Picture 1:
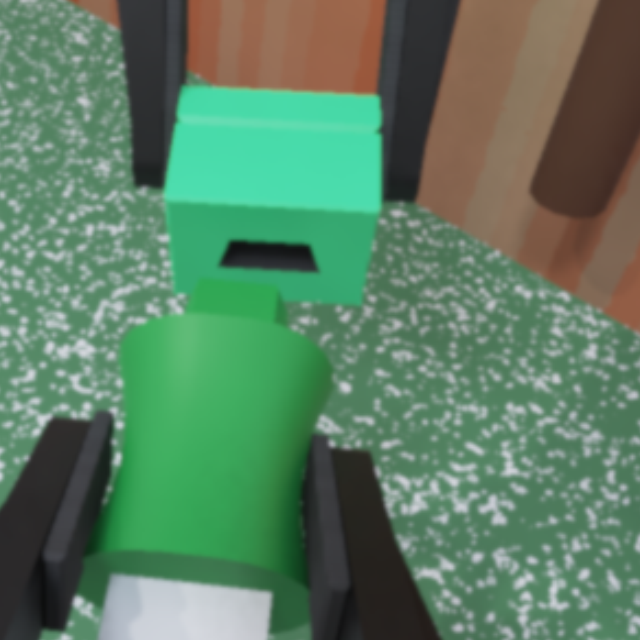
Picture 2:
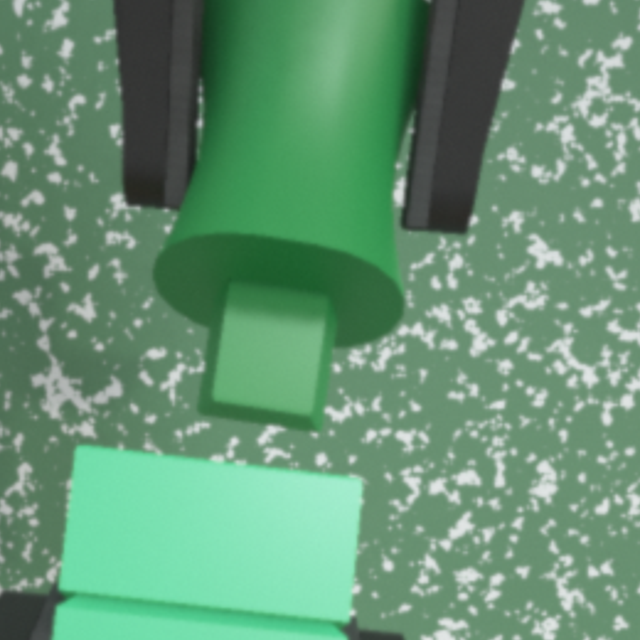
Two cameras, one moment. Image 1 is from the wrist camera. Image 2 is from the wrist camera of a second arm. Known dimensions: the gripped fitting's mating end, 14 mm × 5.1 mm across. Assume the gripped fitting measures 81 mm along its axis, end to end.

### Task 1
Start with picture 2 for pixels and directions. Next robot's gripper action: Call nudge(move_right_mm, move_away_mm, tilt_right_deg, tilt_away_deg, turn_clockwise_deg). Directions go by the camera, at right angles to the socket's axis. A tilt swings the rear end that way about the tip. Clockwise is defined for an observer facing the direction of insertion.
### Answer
nudge(-3.7, 1.0, -2, 0, -1)
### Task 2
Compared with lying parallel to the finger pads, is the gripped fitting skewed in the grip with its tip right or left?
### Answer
left
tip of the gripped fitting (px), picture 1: [238, 293]
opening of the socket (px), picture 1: [269, 256]
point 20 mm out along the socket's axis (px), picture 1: [260, 372]
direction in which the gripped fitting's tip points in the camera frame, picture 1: [0.12, -0.87, 0.48]
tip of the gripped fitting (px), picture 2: [260, 416]
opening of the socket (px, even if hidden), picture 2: [217, 487]
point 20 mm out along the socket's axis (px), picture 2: [236, 310]
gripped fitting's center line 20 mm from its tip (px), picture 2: [286, 240]
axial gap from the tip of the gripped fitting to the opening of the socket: 8 mm
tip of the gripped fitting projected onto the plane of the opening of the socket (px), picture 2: [252, 489]
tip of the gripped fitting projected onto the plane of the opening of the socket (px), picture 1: [242, 249]
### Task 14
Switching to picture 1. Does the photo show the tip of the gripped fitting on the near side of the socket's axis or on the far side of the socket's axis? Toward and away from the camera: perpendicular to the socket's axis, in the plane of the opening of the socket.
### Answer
near side
